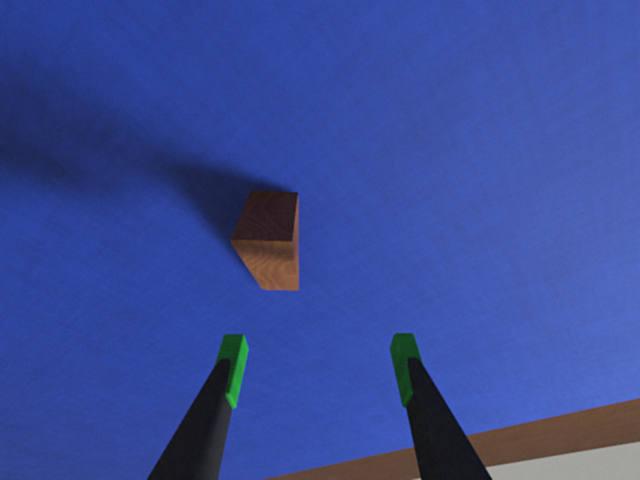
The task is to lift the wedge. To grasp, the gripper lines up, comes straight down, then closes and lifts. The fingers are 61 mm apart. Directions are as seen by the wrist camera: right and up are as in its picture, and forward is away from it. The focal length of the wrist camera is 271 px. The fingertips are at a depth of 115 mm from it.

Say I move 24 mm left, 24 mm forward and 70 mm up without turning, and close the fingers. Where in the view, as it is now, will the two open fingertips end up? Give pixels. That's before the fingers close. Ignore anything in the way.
(212, 186) and (331, 186)

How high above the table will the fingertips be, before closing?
11 mm

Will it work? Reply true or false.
false
